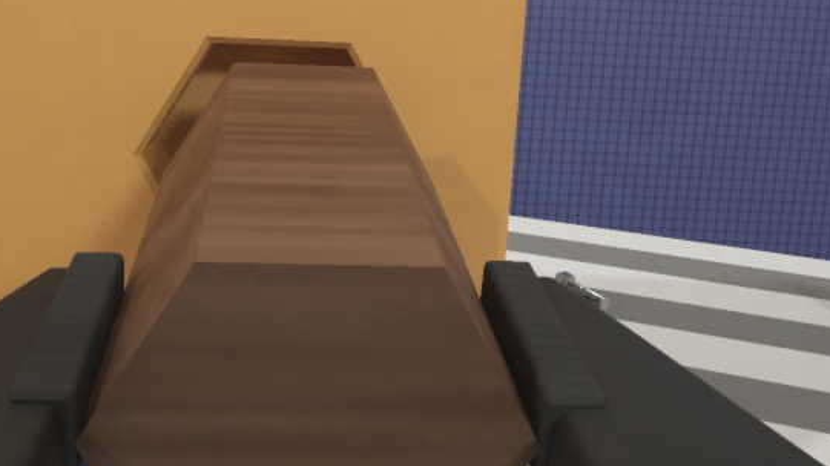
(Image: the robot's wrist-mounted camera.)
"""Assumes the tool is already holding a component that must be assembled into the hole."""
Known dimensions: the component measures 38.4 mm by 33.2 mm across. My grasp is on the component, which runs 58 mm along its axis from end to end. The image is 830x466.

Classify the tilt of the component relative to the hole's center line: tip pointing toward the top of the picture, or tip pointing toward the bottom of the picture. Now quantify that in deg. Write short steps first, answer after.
Tip at (298, 176)
50 mm back along its center line: (308, 390)
If it were straight, that would be at (286, 322)
The difference has a component of 70.2 px toward the bottom of the picture
At about 10.53 px/mm, that's 70.2 / 10.53 = 6.7 mm
Its rear end leans asin(6.7 / 50) = 8° that way, so its tip points toward the top of the picture
=> up, 8 degrees

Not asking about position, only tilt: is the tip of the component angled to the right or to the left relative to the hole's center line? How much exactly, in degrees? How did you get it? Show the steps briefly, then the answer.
Tip at (298, 176)
50 mm back along its center line: (308, 390)
If it were straight, that would be at (286, 322)
The difference has a component of 21.5 px to the right
At about 11.23 px/mm, that's 21.5 / 11.23 = 1.9 mm
Its rear end leans asin(1.9 / 50) = 2° that way, so its tip points to the left
=> left, 2 degrees
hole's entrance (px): (274, 161)
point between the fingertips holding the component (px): (304, 291)
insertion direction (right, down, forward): [-0.02, -0.16, 0.99]
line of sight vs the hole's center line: 14 degrees

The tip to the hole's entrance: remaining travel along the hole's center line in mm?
Can't tell exactly from nearly end-on: about 4 to 19 mm. A look from the side would settle it.
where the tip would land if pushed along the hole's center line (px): (299, 165)
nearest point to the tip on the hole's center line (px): (272, 172)
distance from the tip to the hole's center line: 3.9 mm
